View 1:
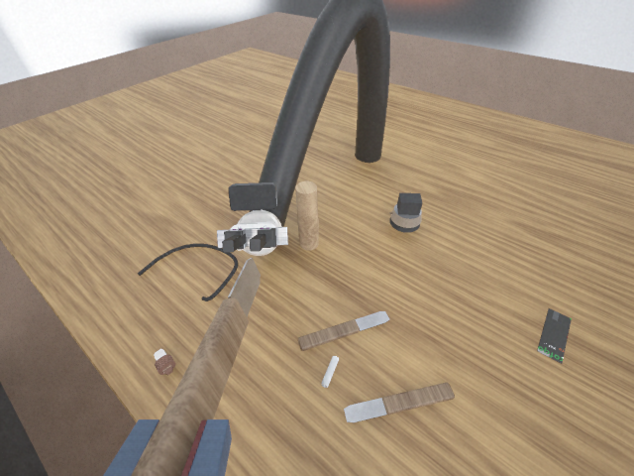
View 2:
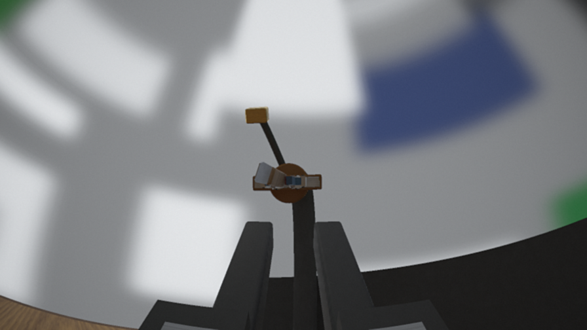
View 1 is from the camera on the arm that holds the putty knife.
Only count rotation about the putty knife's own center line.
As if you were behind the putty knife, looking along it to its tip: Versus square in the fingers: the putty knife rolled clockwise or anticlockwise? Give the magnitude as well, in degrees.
anticlockwise, 19°
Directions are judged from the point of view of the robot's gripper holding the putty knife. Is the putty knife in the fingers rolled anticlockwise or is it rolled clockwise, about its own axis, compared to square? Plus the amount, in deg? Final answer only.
anticlockwise, 19°
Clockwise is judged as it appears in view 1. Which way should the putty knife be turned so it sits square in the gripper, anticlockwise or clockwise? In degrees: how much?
clockwise, 19°
